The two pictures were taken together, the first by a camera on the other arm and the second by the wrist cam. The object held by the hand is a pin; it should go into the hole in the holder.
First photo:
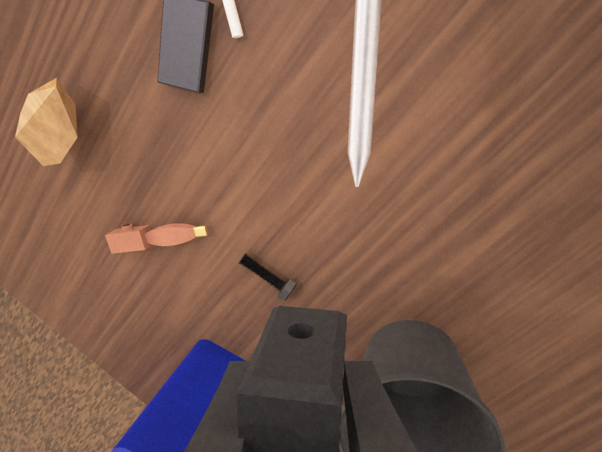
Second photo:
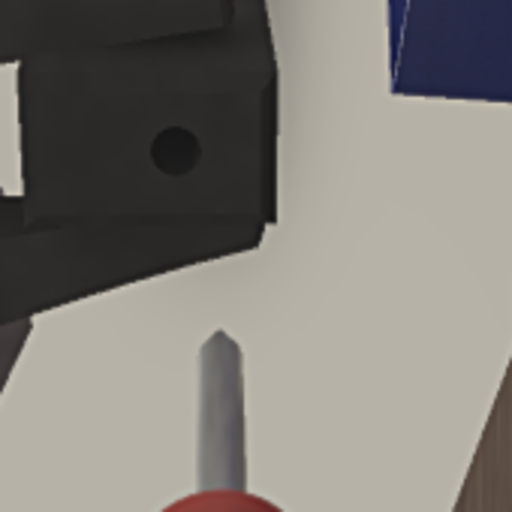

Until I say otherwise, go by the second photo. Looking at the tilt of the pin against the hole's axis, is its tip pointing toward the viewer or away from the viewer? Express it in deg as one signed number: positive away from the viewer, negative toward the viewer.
0

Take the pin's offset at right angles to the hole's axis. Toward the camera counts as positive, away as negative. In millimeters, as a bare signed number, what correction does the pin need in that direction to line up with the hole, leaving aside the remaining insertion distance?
8

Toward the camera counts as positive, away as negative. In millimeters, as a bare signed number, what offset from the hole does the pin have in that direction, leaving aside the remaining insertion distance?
-8

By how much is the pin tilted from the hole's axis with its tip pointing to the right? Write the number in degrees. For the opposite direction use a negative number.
1

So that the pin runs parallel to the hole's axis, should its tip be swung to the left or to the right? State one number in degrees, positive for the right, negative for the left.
-1
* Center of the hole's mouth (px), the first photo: [301, 330]
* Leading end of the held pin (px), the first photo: [356, 186]
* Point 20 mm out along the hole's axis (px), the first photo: [302, 219]
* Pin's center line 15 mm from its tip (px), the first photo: [363, 85]
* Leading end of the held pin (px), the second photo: [219, 332]
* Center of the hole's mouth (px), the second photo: [175, 151]
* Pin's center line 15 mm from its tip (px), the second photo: [220, 407]
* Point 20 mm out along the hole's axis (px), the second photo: [174, 219]
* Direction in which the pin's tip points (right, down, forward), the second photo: [-0.01, -0.41, 0.91]
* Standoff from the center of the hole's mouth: 25 mm
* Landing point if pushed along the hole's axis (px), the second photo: [216, 234]
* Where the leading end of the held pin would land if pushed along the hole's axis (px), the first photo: [348, 323]

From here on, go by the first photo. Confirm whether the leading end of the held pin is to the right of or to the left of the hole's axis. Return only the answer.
Right

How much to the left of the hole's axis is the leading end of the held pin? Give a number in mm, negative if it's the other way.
-8
